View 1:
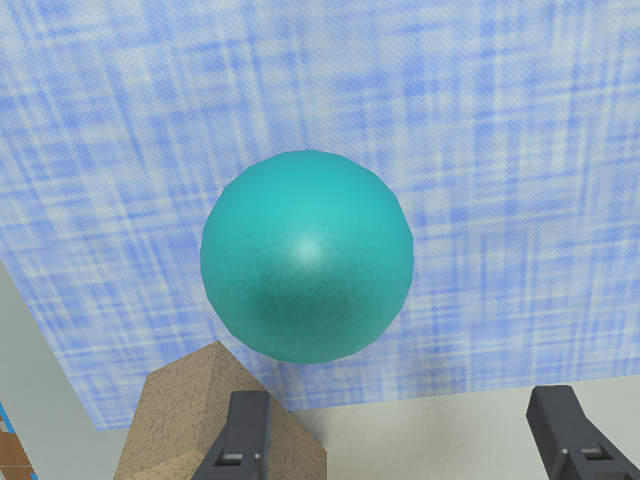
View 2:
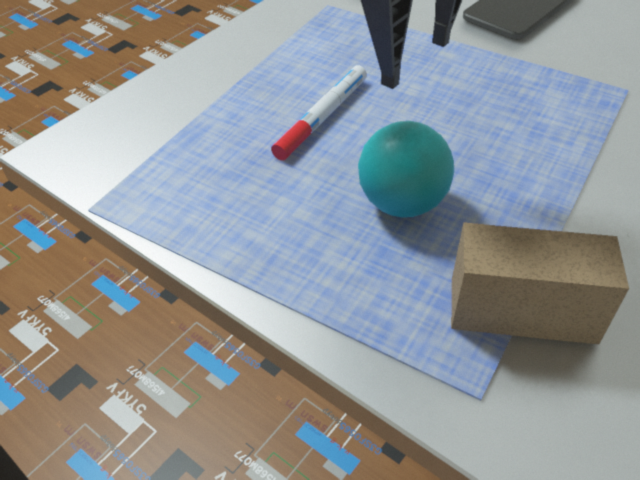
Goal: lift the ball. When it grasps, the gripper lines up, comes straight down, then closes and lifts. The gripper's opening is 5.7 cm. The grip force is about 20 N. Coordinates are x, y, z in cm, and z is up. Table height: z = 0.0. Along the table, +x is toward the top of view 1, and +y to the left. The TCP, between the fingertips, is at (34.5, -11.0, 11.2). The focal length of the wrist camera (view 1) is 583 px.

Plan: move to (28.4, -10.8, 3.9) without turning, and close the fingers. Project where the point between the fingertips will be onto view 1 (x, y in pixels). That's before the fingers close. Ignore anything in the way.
(361, 359)

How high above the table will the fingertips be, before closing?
3.9 cm

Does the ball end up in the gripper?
No.

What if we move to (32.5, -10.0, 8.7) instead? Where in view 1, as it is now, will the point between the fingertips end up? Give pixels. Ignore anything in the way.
(348, 381)

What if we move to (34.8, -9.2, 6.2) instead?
(320, 261)

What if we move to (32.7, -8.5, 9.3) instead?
(292, 393)

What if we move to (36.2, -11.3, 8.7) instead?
(408, 274)
